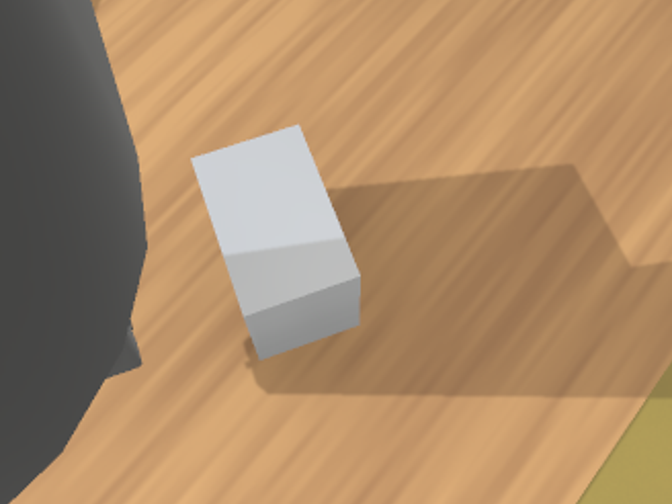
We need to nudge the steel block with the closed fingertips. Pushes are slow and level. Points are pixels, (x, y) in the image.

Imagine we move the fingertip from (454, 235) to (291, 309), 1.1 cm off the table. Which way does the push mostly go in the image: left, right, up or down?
left

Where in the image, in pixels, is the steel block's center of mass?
(278, 245)

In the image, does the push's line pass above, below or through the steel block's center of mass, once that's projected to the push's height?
Below it

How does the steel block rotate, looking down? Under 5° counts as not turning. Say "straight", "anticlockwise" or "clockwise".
clockwise
